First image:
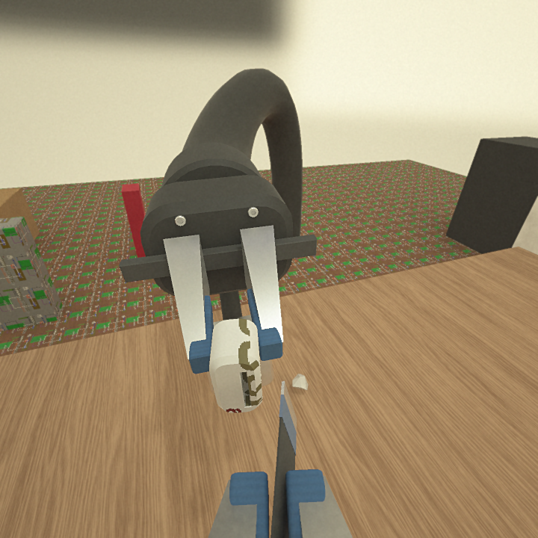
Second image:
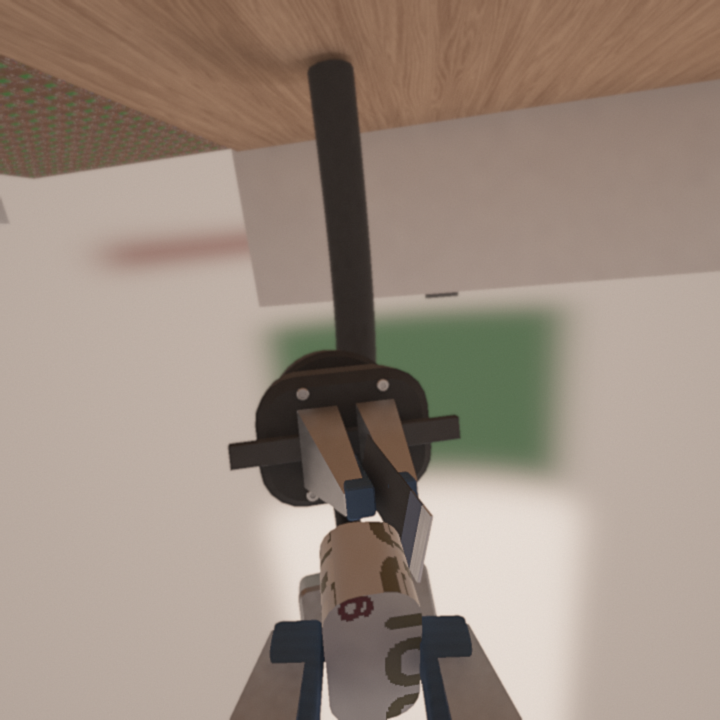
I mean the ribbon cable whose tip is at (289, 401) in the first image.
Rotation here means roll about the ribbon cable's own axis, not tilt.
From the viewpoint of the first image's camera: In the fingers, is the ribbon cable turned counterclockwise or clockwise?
Counterclockwise
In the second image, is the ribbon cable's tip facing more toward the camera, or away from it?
Toward
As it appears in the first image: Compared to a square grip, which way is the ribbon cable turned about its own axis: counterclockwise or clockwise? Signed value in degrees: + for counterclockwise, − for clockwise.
12
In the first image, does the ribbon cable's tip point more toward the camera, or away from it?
Away
